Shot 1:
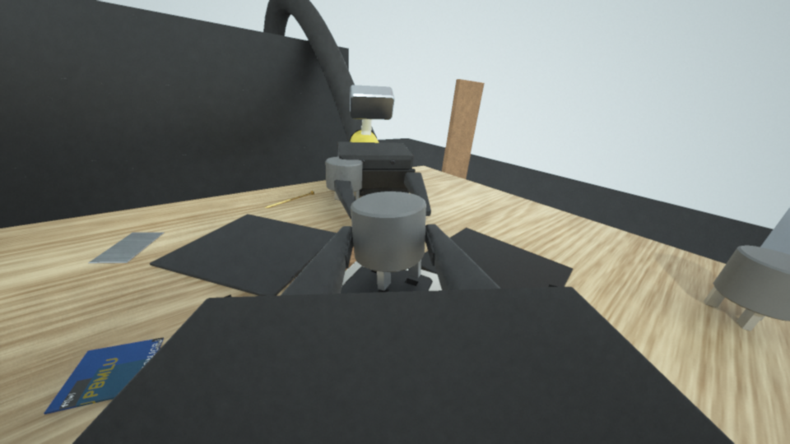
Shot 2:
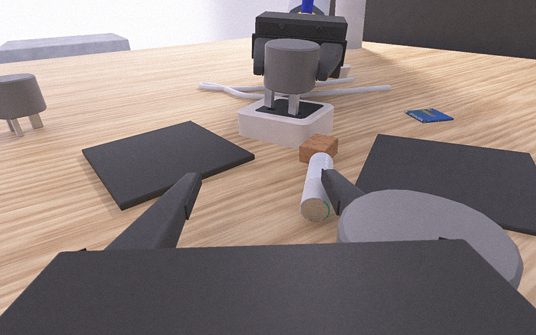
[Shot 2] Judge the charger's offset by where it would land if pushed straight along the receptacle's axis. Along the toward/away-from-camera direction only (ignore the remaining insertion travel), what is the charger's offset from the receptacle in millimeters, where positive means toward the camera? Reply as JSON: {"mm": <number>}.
{"mm": 3}
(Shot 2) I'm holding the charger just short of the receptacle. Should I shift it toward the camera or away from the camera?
I should shift it away from the camera.
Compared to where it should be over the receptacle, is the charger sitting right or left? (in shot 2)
left
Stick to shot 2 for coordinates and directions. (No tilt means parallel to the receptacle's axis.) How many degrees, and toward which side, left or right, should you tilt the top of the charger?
5.2 degrees, left
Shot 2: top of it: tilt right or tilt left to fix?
left
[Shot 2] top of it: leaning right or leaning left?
right
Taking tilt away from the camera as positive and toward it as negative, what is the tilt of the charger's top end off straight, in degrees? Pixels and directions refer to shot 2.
-3.5°
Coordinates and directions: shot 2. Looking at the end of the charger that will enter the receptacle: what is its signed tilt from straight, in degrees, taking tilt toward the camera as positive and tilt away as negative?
-3.5°
